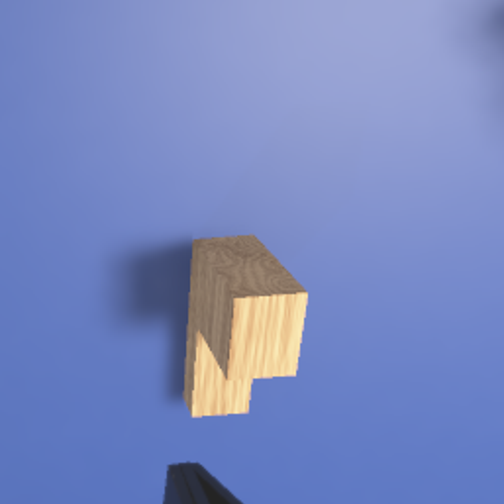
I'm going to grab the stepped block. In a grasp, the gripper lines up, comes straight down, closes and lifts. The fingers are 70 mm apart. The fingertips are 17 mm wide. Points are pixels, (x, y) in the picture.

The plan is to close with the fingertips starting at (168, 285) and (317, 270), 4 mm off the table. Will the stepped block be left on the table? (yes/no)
no
